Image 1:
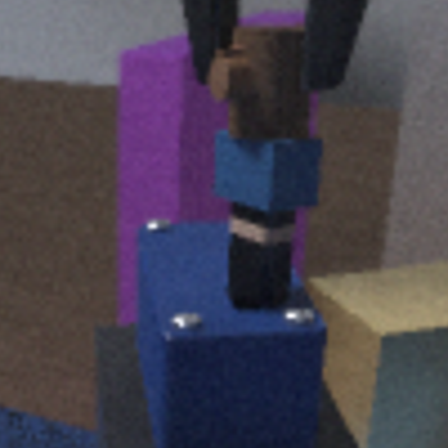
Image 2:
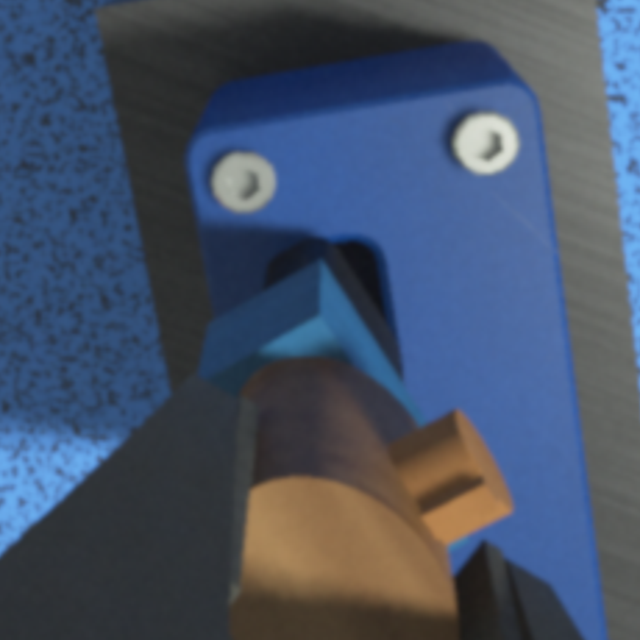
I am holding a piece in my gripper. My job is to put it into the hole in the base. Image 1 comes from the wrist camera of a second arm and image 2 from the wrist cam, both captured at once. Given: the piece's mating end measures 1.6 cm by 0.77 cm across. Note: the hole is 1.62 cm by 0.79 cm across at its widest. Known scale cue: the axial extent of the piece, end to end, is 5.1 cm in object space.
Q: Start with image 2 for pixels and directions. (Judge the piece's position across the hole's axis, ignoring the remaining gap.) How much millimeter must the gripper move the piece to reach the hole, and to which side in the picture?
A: 1.3 mm to the right
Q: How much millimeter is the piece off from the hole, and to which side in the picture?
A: 1.3 mm to the left
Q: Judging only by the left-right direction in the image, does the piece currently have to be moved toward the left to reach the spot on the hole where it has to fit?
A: No
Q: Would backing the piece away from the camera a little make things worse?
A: No
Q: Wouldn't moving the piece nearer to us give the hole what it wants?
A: No
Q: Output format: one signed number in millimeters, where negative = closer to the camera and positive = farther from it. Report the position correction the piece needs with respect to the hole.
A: 1.5
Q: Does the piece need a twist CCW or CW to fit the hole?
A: It needs a 22° twist CW.
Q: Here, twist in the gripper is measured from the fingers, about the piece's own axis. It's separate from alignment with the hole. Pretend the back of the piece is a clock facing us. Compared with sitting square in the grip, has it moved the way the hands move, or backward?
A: It has moved the way the hands move, 26°.
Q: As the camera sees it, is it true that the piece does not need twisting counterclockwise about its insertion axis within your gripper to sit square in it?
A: No
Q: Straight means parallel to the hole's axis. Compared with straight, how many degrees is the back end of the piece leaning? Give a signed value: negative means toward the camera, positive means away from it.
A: +4°
